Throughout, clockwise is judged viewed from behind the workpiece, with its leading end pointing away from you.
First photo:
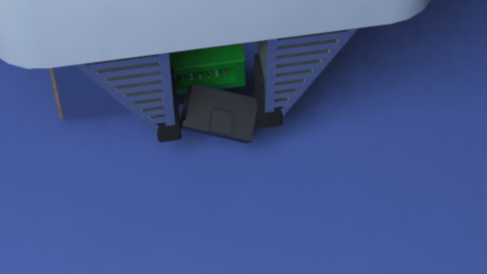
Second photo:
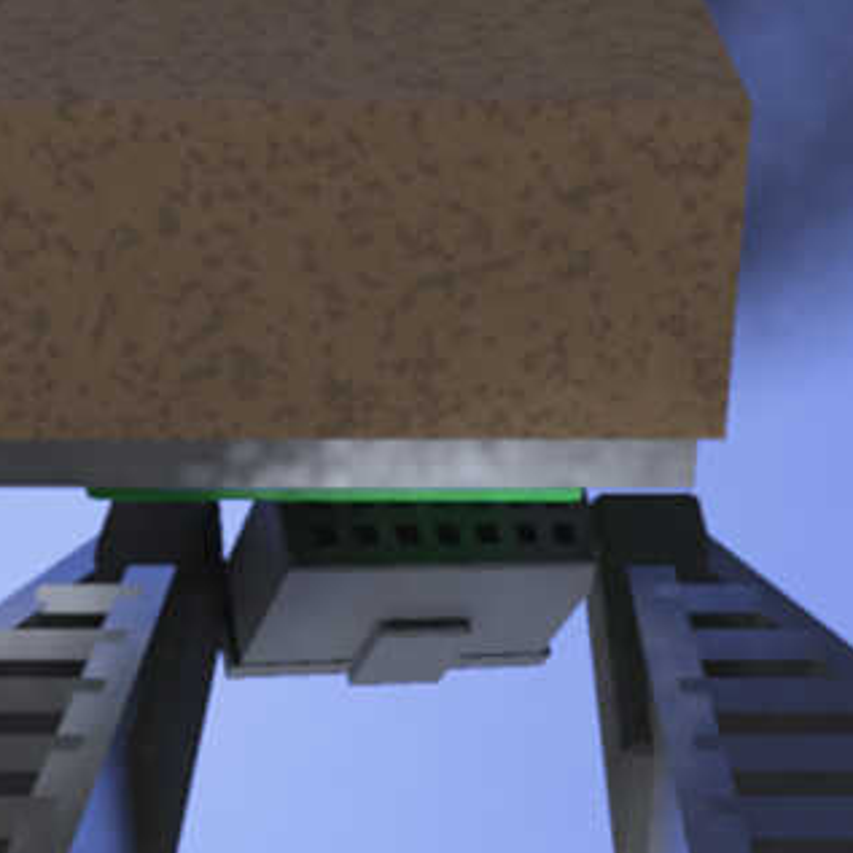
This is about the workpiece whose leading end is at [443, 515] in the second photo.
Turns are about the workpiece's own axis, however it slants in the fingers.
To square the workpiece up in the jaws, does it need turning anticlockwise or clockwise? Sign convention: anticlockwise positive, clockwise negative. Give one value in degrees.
13
